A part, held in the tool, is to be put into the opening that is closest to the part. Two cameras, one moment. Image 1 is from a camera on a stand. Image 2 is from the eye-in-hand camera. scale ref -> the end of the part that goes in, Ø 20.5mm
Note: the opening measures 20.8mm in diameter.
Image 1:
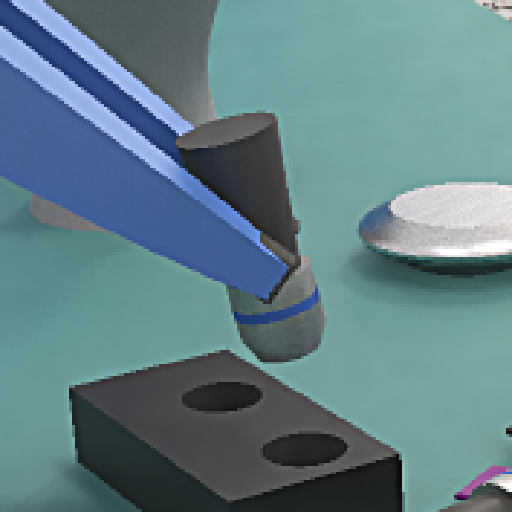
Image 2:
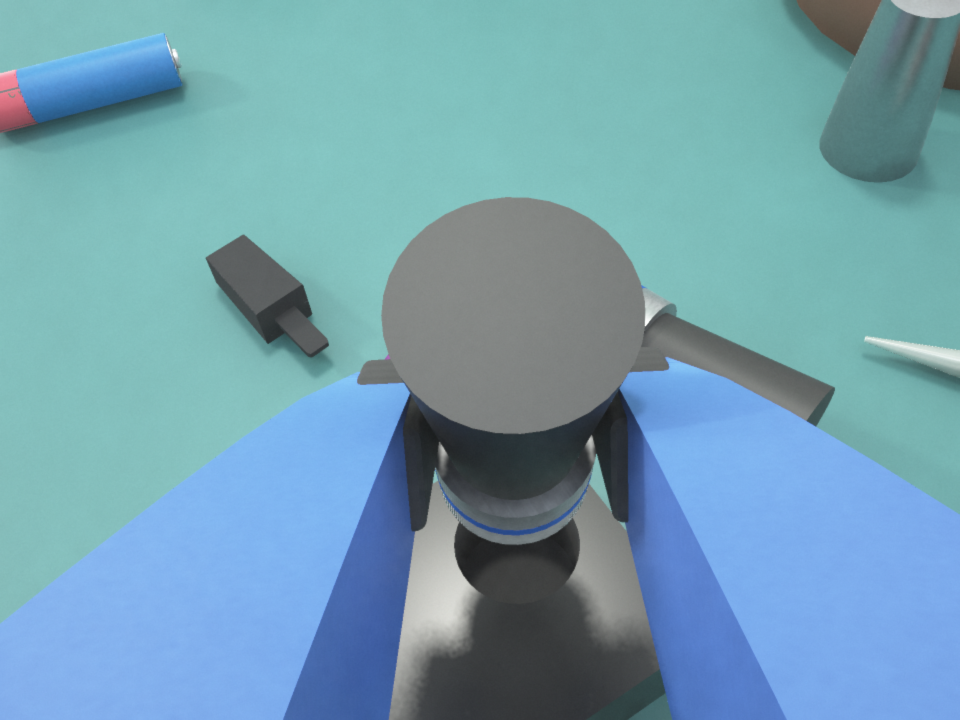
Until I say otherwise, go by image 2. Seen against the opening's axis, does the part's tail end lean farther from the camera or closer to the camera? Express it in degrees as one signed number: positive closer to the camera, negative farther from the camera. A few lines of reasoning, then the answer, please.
If it were straight, the part would be seen about 28° from end-on
It's seen about 16° from end-on
Its tail end leans 28 - 16 = 12° closer to the camera, so its lower end points farther from the camera
Answer: 12
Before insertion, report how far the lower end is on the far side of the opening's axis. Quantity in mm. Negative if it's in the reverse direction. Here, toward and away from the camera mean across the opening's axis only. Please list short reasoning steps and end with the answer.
Image 2: lower end at (513, 480), opening at (516, 542)
Image 1: lower end at (289, 349), opening at (304, 449)
Let g be the gap along the axis, d the offset away from image 2's camera, and s the offset to the right in image 2
s ≈ -0.1 mm
In image 2 it looks 8.6 mm out along the axis: 0.41 g + 0.91 d = 8.6
In image 1 it looks 23.5 mm out along the axis: 0.92 g - 0.02 d - 0.39 s = 23.5
Solving: g = 25.5 mm, d = -2.0 mm
Answer: -2.0
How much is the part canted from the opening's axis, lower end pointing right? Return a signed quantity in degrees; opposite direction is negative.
-1
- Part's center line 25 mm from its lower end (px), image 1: (261, 250)
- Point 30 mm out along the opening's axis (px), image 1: (296, 331)
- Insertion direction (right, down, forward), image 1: [0.02, 0.90, 0.43]
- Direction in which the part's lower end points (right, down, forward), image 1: [0.22, 0.87, 0.44]
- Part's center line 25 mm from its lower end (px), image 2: (513, 420)
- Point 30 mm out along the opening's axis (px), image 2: (513, 453)
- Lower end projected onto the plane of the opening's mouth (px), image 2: (516, 553)
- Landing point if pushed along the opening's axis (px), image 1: (296, 449)
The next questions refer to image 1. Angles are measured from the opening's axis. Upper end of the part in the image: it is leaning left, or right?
left
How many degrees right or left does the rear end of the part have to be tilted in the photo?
12° right.
